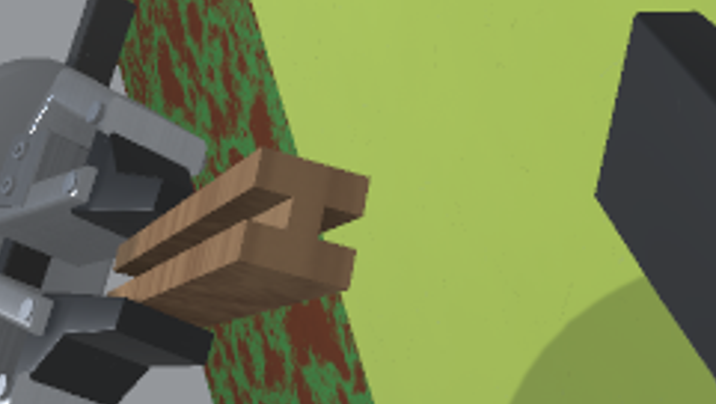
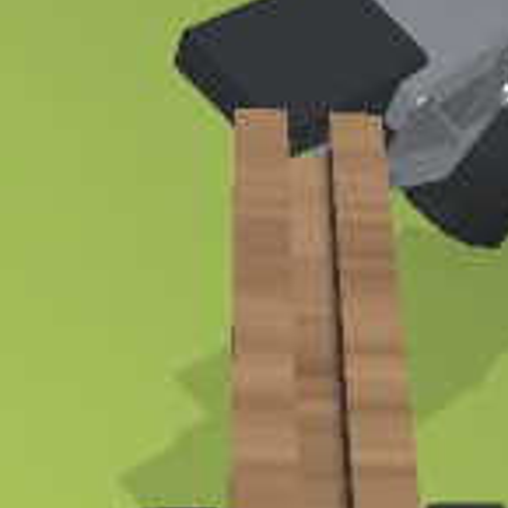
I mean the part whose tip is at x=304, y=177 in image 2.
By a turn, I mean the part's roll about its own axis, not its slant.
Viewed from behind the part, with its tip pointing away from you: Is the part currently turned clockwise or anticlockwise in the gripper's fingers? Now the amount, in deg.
clockwise, 4.5 deg
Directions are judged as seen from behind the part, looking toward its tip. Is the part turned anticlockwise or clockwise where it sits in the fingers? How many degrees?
clockwise, 4.5 deg
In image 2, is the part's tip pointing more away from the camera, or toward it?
away
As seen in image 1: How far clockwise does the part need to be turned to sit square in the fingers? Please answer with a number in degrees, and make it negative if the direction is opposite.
+4.5
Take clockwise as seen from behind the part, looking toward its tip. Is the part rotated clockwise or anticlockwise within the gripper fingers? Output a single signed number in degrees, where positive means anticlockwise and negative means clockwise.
-4.5
